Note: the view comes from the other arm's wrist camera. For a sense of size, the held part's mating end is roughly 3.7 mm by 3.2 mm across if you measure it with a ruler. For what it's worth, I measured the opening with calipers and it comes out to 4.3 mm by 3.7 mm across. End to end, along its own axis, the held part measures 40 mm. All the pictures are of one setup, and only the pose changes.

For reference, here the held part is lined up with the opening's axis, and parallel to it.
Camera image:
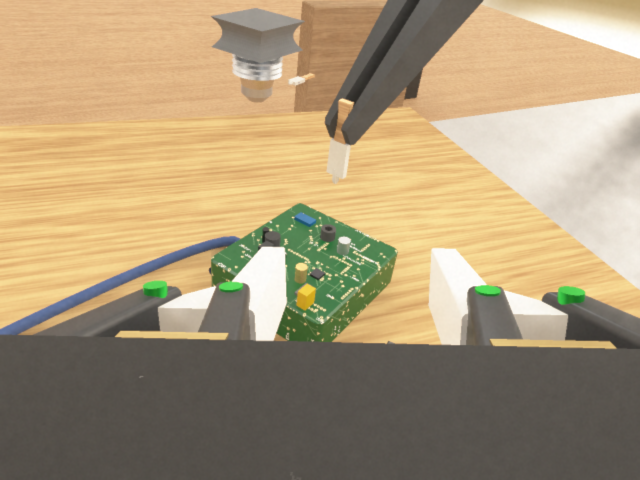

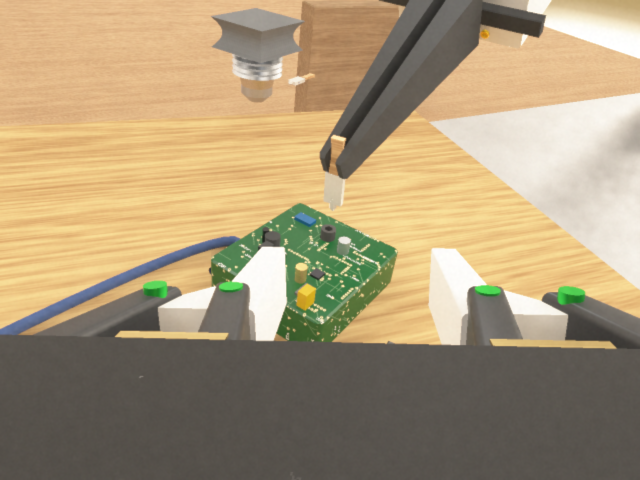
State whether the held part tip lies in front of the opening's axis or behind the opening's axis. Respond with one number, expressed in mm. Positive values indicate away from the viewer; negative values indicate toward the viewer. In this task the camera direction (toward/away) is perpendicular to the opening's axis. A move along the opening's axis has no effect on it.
1.1

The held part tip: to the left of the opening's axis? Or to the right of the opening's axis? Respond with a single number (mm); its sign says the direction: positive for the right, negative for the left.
0.6

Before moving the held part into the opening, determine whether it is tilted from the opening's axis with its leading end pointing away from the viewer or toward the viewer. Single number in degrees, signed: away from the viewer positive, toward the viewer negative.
5

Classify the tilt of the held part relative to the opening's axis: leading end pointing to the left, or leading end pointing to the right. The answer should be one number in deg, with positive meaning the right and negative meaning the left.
3

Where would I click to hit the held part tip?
[332, 209]

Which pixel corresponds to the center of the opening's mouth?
[328, 228]

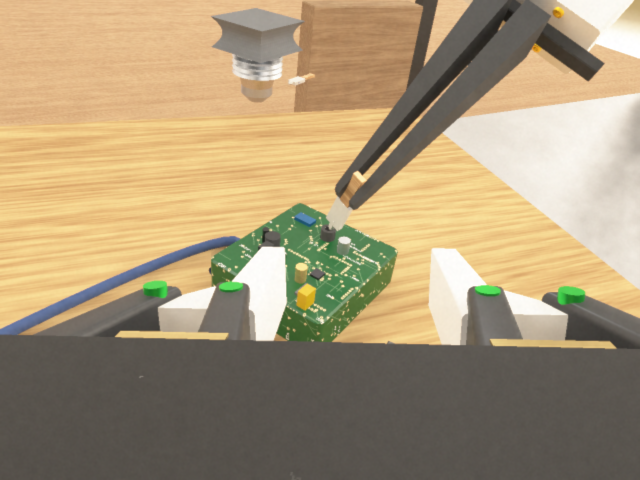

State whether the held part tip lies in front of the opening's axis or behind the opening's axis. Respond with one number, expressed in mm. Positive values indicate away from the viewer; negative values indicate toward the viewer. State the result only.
-0.4

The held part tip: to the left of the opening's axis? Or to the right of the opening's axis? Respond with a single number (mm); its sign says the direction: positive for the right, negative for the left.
1.0

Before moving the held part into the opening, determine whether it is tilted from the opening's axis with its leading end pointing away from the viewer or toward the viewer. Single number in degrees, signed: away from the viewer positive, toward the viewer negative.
17

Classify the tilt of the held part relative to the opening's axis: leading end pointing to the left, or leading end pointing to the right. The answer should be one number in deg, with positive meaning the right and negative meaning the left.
-14

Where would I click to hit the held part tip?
[330, 228]

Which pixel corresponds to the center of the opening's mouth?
[328, 228]

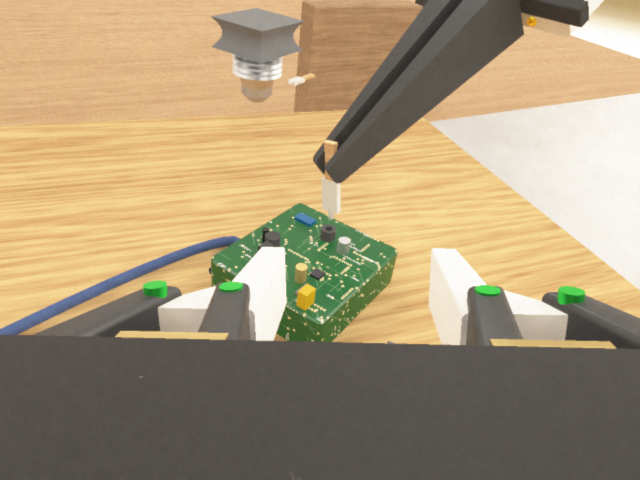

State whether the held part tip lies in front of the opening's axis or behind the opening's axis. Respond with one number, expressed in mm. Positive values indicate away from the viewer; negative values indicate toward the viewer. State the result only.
1.1

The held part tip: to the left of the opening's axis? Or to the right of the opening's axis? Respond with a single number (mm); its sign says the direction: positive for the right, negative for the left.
0.6

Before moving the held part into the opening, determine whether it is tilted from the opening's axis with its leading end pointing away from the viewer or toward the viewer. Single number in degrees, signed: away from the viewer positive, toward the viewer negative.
-5

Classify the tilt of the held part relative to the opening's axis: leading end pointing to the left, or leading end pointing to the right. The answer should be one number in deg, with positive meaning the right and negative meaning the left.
7

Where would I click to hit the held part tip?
[331, 218]

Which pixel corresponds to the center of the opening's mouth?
[328, 228]

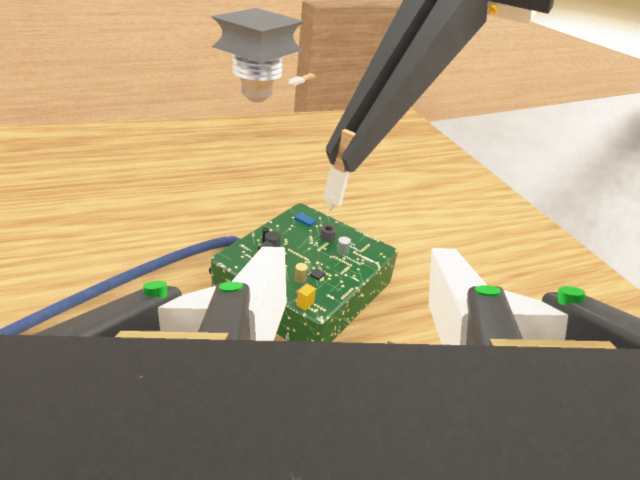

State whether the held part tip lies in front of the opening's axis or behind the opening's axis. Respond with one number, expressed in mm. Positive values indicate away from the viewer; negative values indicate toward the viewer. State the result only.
-1.0

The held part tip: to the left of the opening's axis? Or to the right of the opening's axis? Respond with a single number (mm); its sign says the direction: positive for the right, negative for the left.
-0.6

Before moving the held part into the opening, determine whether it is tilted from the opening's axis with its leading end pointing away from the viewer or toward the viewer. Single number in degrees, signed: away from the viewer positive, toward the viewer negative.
-7

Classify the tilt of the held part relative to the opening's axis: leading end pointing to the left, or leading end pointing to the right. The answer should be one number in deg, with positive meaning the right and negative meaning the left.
-5

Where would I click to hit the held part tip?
[330, 210]

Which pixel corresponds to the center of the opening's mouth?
[328, 228]

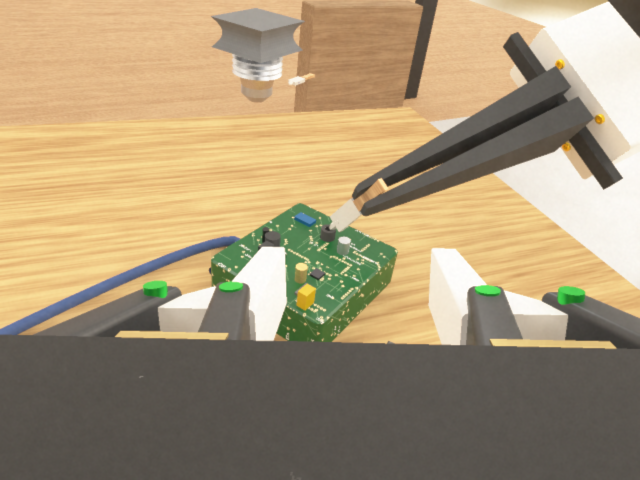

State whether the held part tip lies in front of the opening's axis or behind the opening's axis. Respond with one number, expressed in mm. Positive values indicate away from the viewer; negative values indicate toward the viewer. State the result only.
-0.5

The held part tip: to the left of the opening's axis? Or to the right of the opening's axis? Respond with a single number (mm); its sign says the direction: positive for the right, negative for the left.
1.0

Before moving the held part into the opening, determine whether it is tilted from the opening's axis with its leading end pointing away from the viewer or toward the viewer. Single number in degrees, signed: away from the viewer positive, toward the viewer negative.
13

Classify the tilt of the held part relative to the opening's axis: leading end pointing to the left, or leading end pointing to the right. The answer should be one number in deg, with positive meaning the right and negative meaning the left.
-31

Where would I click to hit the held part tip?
[330, 228]

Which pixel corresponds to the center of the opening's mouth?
[328, 228]

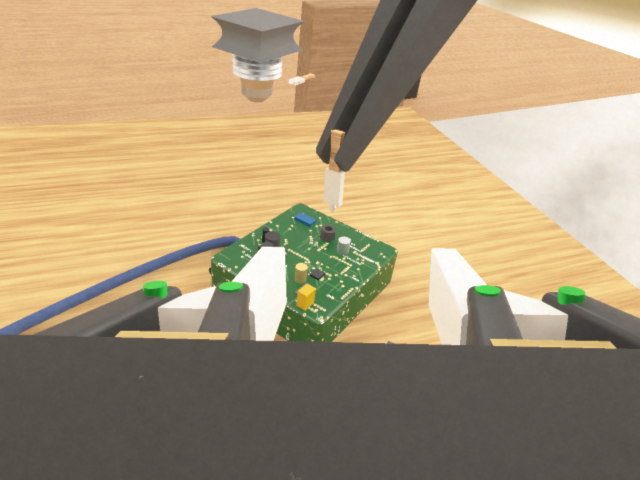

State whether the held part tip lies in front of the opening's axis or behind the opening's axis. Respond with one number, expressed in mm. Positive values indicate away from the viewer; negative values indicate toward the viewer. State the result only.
-0.9

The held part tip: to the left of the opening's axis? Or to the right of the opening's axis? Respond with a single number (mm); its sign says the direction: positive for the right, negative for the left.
0.5

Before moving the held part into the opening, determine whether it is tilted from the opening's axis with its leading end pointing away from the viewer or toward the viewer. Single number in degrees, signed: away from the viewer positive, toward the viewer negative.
-8

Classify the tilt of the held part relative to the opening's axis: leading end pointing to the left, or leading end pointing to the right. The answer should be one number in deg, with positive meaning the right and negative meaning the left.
3

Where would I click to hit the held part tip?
[332, 211]

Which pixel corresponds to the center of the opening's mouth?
[328, 228]

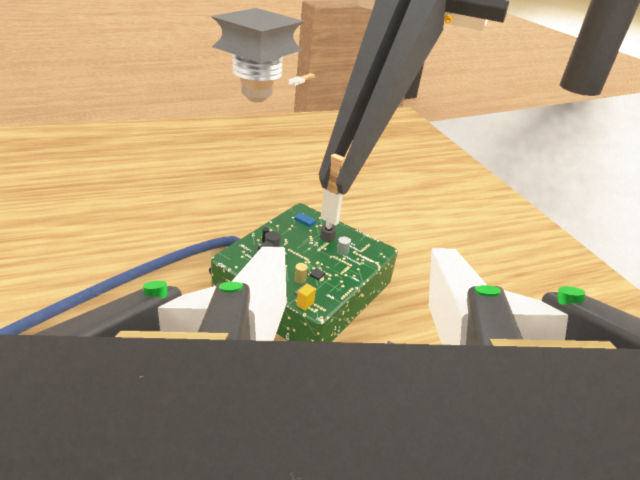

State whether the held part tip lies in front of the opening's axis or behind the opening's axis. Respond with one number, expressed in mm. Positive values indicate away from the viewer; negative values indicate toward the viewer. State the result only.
0.2

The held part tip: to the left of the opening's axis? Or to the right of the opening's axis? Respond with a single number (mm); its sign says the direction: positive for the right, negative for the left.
-0.1

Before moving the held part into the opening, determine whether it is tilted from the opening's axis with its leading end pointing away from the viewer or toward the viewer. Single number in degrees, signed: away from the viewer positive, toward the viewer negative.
0

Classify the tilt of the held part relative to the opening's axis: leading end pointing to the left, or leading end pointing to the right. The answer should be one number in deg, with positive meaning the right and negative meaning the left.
0

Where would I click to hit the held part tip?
[328, 228]

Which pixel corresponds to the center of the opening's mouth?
[328, 228]
